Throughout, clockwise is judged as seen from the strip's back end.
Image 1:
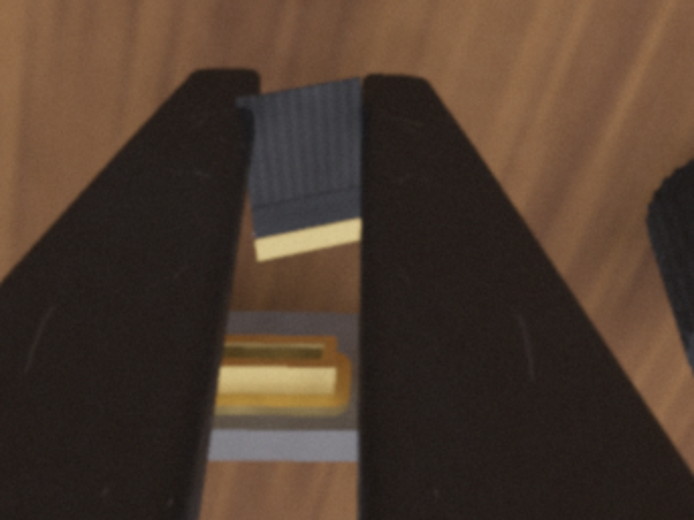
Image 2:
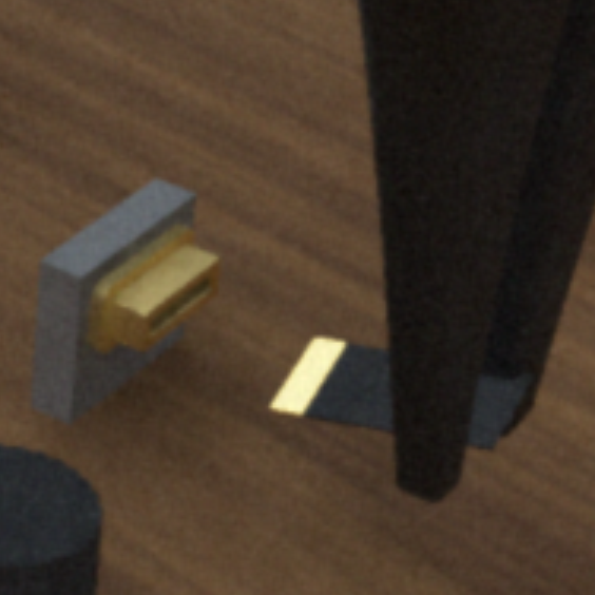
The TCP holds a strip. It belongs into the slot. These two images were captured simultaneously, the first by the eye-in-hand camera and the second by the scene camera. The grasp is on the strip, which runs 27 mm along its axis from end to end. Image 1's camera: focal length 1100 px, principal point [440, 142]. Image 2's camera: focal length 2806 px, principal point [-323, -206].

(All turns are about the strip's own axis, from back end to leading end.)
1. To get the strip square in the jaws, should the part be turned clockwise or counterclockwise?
Clockwise

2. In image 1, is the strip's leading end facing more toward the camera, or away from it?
Away

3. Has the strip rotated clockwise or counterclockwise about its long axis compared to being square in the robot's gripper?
Counterclockwise
